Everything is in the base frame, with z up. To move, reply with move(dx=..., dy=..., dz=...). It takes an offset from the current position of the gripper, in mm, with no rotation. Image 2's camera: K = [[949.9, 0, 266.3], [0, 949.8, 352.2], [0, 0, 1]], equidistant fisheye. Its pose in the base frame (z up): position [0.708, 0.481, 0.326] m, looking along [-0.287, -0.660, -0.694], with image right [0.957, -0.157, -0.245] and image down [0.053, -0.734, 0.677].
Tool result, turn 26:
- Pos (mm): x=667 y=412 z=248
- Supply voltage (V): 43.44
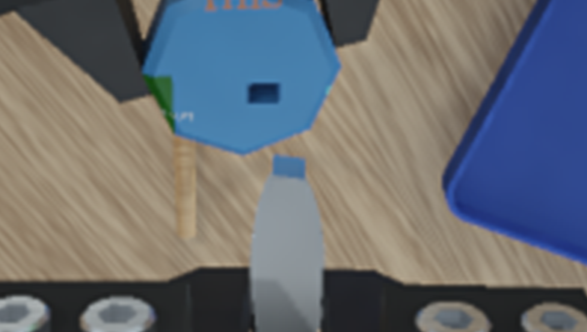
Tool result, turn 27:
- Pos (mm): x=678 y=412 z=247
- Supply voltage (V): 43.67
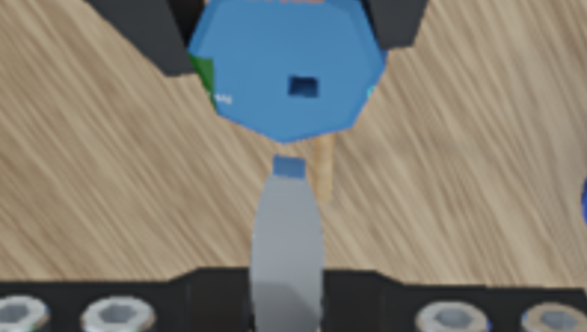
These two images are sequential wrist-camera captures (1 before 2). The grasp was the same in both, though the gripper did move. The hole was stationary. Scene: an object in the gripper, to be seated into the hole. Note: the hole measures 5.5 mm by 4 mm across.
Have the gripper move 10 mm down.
move(dx=0, dy=0, dz=-10)
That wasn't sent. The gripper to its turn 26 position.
move(dx=-11, dy=0, dz=1)
